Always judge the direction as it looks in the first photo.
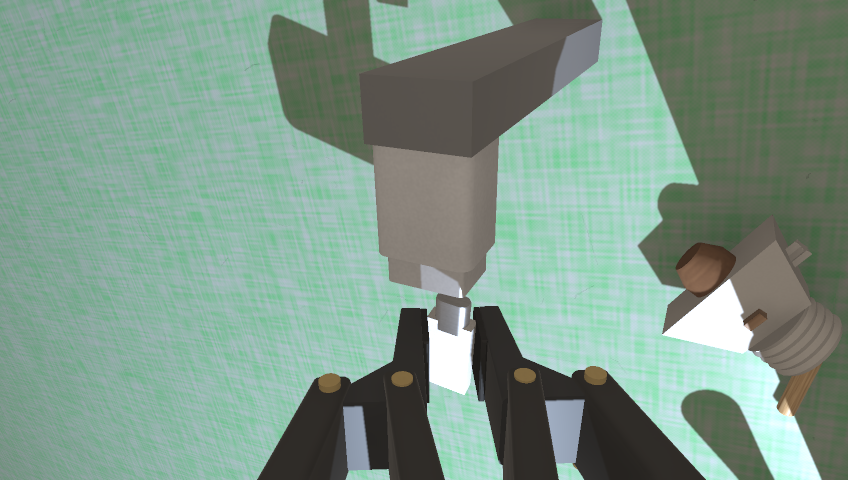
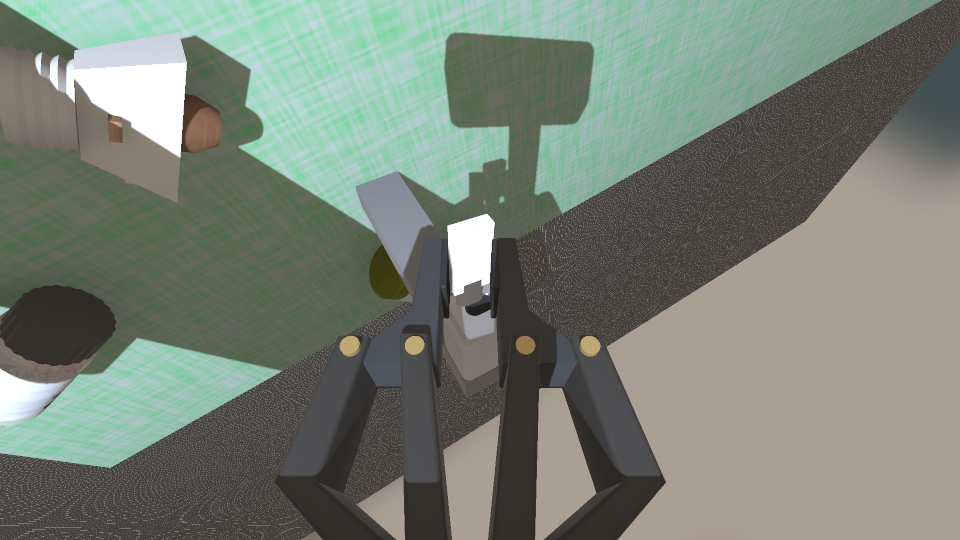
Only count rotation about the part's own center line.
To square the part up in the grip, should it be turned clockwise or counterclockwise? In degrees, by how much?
counterclockwise, 28°
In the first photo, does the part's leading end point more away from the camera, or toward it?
toward
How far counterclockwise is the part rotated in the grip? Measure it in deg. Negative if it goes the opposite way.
-28
